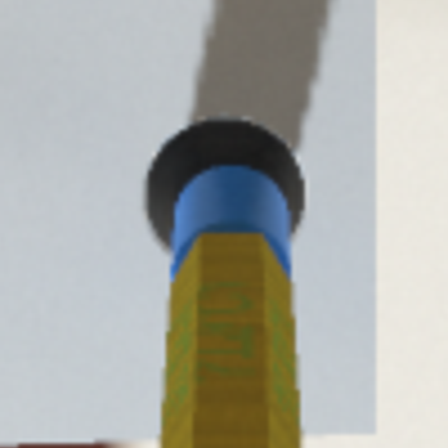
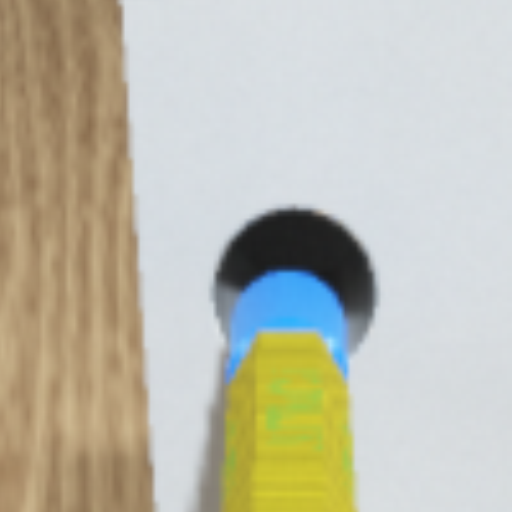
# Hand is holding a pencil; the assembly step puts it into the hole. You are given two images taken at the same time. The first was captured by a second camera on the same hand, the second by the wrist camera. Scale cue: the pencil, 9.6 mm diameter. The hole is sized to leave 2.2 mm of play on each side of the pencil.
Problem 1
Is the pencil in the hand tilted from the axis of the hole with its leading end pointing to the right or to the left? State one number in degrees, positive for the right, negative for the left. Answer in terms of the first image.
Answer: 0
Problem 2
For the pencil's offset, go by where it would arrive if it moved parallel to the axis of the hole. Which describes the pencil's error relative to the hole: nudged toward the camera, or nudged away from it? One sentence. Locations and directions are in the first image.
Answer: It's nudged toward the camera.
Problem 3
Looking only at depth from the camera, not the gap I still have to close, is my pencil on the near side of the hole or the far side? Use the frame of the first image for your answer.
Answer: It's on the near side.
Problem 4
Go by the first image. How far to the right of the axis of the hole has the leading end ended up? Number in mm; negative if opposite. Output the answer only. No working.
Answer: 0.6
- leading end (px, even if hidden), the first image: (231, 216)
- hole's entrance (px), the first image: (224, 197)
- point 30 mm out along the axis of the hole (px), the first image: (225, 336)
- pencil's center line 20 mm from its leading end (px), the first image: (231, 310)
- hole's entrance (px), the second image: (294, 297)
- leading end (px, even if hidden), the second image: (287, 328)
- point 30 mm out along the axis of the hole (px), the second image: (294, 415)
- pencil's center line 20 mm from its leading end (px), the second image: (288, 406)
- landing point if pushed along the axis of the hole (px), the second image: (288, 305)
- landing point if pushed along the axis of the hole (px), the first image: (231, 190)
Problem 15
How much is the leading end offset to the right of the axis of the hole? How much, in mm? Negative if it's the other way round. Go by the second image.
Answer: -0.5
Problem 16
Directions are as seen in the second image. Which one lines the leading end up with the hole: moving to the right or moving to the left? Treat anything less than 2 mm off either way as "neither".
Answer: neither
